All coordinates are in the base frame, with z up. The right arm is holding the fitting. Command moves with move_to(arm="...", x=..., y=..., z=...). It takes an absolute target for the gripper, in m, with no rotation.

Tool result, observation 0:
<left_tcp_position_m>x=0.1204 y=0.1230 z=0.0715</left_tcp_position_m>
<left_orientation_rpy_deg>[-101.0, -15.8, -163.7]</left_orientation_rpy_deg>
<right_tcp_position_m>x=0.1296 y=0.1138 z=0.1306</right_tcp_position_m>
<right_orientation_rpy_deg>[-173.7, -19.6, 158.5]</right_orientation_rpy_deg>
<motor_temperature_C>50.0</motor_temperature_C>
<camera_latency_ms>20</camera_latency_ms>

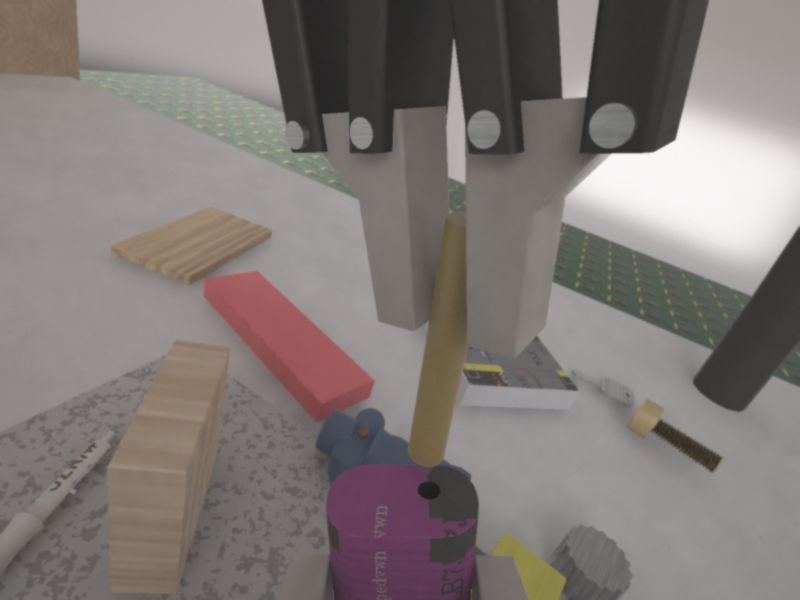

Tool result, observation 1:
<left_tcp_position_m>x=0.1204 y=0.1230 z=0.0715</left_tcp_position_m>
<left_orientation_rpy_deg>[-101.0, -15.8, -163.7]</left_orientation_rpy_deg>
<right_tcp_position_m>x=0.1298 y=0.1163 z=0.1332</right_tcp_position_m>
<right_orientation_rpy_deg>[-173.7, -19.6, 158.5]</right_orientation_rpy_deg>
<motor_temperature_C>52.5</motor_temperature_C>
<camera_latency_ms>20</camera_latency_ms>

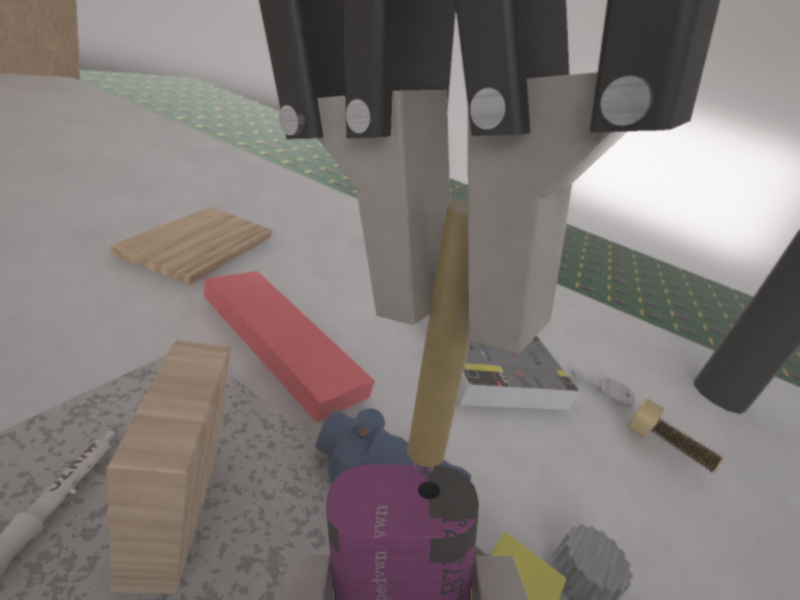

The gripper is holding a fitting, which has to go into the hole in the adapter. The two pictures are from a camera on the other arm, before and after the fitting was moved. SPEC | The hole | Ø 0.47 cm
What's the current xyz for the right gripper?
x=0.1298 y=0.1163 z=0.1332
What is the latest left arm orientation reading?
[-101.0, -15.8, -163.7]
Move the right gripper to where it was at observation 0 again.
move_to(arm="right", x=0.1296, y=0.1138, z=0.1306)
